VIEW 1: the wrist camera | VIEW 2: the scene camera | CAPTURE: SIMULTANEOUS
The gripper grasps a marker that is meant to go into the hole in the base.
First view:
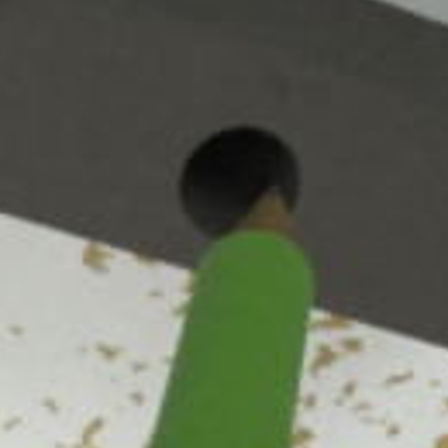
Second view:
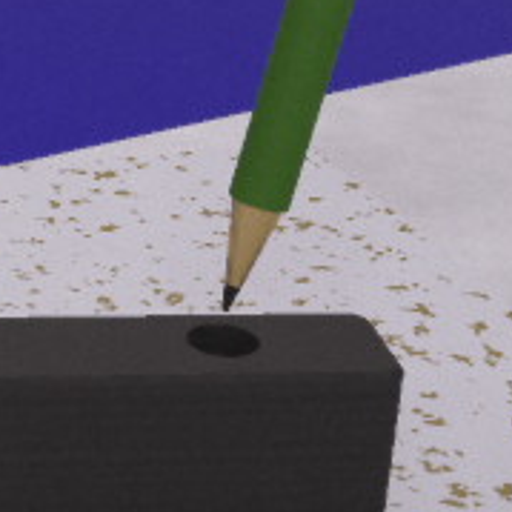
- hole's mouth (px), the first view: (239,186)
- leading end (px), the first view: (275,188)
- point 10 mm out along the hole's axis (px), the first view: (250,228)
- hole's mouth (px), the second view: (222,340)
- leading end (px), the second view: (225,310)
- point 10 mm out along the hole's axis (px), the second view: (227,290)
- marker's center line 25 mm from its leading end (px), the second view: (264,182)
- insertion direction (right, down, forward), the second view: [-0.04, 0.94, 0.35]
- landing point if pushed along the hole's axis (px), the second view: (221,350)
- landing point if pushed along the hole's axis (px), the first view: (265,156)
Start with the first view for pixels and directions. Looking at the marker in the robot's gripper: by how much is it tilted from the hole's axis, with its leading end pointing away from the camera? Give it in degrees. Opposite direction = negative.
+5
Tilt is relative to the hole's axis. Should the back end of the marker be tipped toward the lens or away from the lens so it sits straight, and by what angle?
Away from the lens, 5°
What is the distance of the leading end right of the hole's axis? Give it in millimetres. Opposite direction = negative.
+3.5
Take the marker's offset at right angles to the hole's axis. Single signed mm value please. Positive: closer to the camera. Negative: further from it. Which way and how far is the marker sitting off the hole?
2.5
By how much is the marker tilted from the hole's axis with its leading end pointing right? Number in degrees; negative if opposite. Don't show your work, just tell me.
+12
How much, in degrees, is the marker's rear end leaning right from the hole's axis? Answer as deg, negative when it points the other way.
-12
